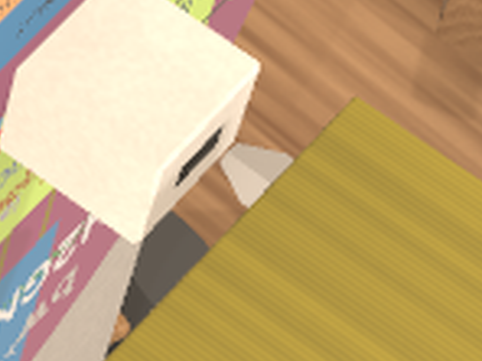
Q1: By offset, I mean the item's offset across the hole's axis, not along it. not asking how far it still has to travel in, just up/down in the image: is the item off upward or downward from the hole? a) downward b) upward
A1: b
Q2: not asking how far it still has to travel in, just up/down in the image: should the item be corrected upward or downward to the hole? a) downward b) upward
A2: a
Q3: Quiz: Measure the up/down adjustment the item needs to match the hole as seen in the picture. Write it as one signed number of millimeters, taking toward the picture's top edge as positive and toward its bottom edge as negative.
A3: -1.6 mm
